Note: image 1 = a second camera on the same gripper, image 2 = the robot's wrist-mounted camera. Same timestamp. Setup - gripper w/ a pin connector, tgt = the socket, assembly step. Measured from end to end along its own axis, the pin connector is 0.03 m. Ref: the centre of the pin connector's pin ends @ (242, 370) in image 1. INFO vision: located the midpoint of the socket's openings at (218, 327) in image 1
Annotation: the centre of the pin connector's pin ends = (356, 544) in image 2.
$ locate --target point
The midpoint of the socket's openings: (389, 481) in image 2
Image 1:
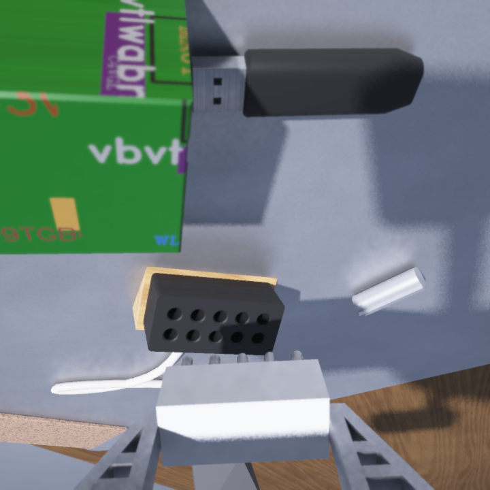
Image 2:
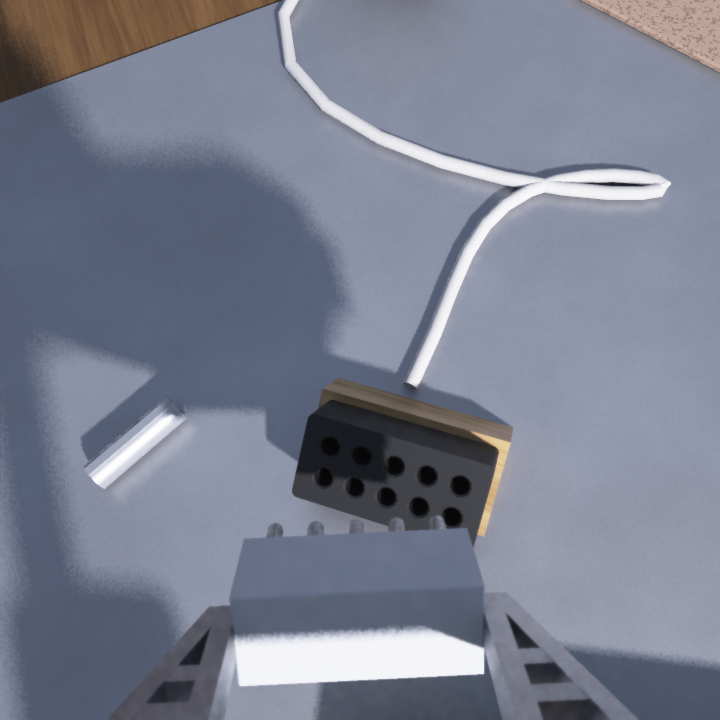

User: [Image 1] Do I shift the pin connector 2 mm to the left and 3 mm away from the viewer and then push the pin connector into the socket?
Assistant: Not yet. Swing the pin connector's tail end 11.3 degrees to the right and 12.1 degrees away from the viewer, pivoting on its leading end. Turn it 14.8 degrees clockwise, as seen from its tail end. Then make that move, and slide it straight in.
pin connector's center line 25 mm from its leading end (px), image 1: (244, 422)
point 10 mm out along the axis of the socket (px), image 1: (225, 343)
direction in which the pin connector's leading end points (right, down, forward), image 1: [-0.02, -0.29, 0.96]
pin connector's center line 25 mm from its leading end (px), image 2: (358, 620)
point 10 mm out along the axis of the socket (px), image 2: (380, 495)
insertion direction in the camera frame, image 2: [0.23, -0.16, 0.96]
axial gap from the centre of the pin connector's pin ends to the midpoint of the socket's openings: 29 mm
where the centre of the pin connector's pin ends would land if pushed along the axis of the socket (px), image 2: (386, 496)
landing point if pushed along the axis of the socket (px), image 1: (220, 318)
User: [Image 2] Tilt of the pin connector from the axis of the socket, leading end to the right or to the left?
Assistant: left
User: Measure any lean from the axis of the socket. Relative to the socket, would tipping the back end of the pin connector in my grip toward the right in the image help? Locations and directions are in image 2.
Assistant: No
